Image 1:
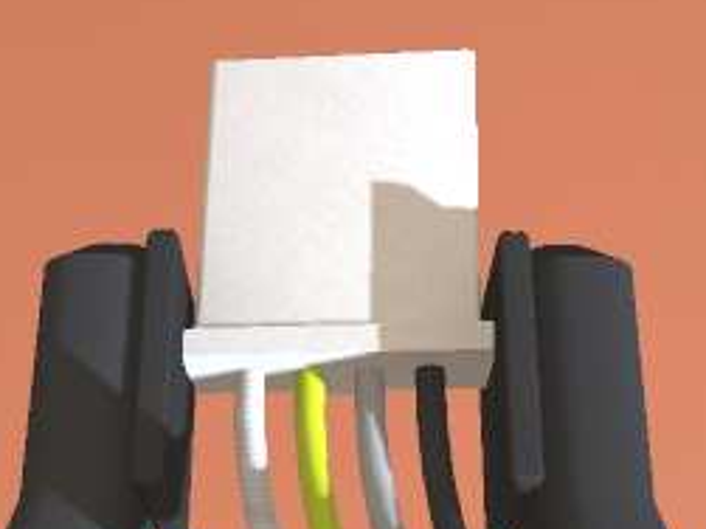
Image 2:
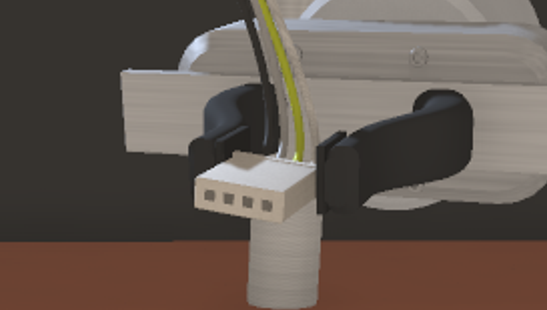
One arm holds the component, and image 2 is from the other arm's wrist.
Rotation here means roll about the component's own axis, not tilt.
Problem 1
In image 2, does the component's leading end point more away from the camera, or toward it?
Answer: Toward

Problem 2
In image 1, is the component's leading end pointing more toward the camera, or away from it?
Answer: Away

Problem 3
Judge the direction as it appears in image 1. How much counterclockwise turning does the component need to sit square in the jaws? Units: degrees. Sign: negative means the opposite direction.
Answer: -6
